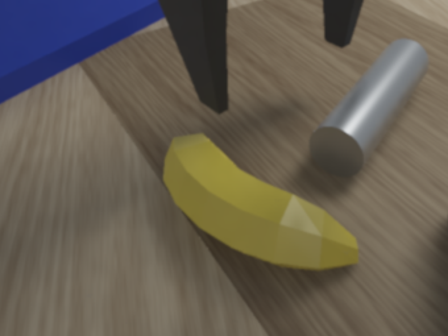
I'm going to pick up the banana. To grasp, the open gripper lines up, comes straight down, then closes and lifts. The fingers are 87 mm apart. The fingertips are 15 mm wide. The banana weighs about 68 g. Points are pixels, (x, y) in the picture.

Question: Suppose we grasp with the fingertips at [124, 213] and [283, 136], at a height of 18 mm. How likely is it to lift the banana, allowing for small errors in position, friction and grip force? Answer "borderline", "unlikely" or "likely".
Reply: borderline
